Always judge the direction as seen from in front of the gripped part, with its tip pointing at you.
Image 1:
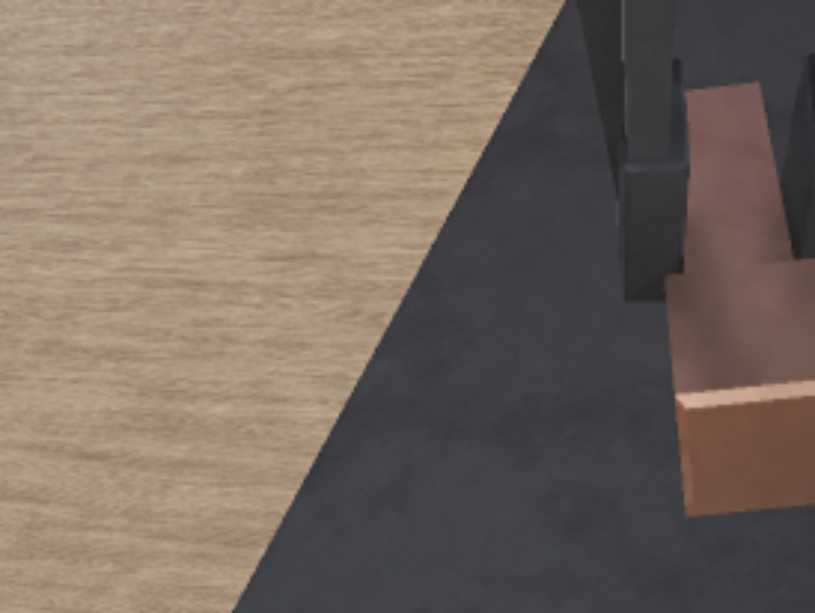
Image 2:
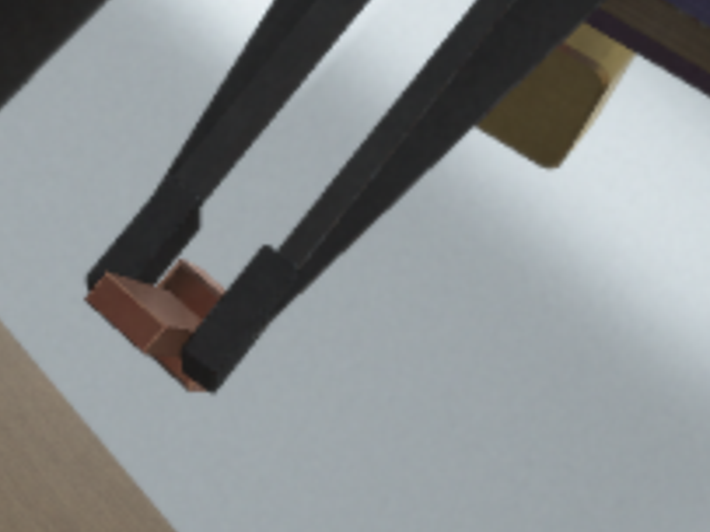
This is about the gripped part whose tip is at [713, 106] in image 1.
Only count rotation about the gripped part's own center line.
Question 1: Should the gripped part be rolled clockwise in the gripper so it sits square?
no
